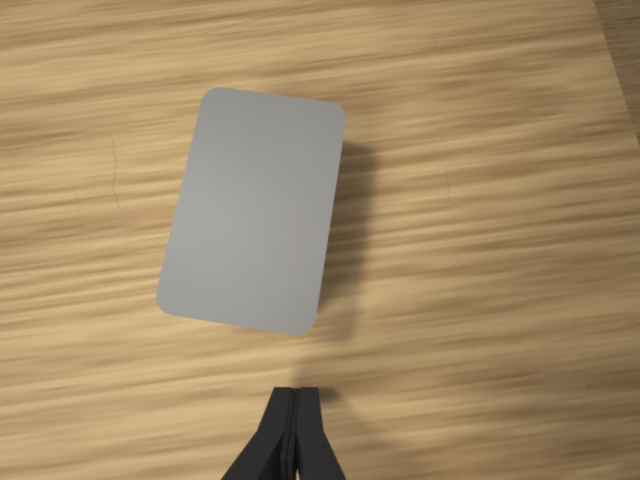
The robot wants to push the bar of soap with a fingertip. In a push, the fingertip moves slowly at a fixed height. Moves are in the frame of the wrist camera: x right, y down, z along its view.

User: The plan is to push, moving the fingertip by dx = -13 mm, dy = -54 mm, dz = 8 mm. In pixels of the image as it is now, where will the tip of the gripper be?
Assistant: [265, 258]

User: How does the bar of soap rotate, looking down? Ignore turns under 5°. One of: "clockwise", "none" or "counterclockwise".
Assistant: none

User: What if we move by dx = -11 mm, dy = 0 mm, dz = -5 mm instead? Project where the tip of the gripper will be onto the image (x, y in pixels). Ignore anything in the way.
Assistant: [263, 412]
